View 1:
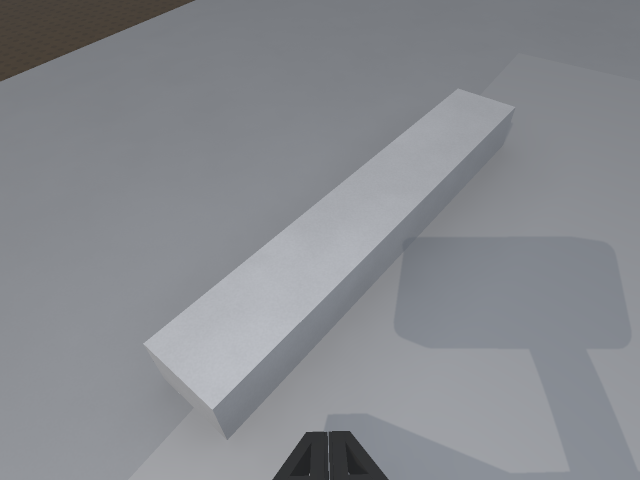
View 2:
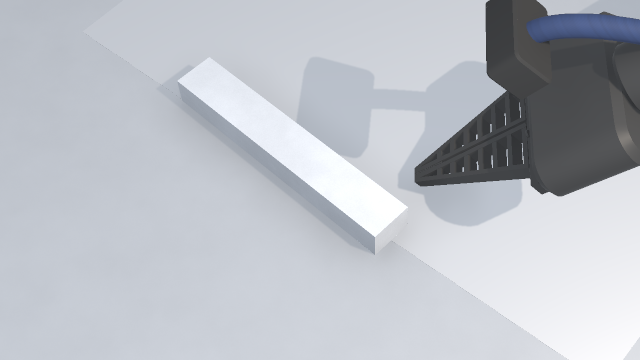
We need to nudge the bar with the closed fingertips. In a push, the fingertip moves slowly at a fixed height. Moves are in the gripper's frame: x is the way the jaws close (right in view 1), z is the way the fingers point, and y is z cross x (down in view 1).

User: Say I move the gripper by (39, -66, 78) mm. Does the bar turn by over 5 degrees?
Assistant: No

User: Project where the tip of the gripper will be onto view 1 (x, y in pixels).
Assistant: (409, 197)

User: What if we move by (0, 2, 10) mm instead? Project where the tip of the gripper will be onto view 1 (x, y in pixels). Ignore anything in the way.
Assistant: (328, 430)

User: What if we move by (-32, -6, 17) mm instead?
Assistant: (226, 399)
